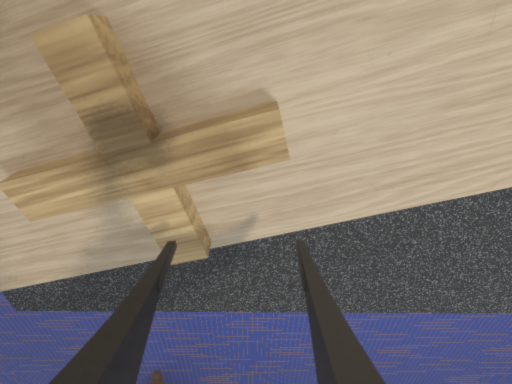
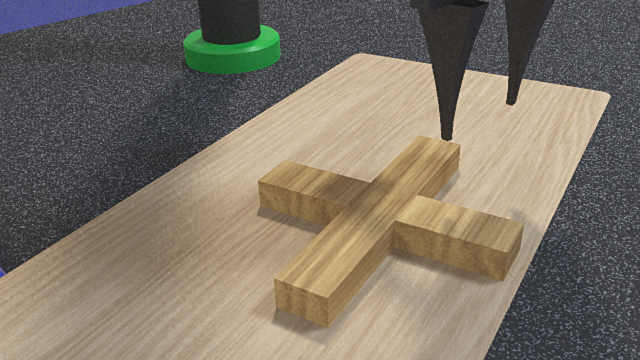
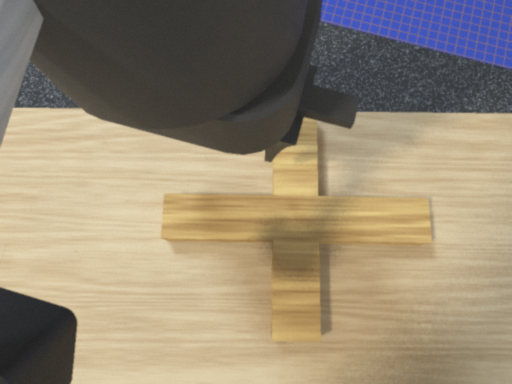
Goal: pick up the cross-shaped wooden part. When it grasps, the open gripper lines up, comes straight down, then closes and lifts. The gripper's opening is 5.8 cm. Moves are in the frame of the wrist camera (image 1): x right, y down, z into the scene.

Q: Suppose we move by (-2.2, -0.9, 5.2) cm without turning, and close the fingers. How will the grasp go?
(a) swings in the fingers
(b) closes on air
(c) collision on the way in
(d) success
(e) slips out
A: c

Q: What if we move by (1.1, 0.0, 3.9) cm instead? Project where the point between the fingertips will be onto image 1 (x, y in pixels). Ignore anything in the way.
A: (258, 231)

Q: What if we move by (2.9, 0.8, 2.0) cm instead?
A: (290, 251)

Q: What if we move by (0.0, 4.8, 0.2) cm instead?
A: (236, 339)
